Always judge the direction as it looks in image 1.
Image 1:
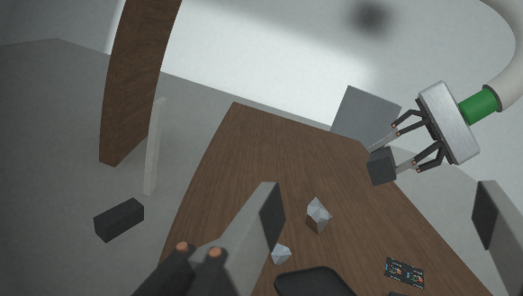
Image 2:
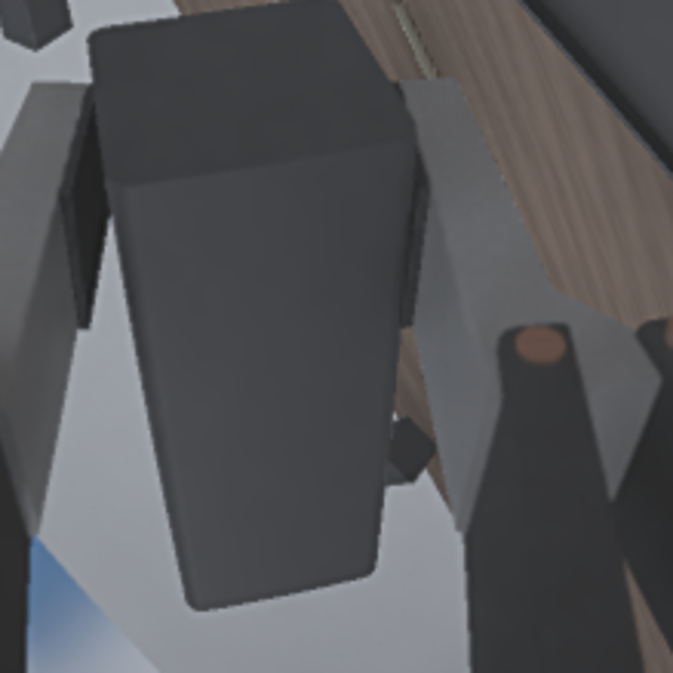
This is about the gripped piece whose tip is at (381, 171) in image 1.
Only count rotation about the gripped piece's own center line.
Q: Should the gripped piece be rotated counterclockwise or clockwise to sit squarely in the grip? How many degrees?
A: Counterclockwise, 12°
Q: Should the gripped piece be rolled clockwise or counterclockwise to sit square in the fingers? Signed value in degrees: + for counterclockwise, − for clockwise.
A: +12
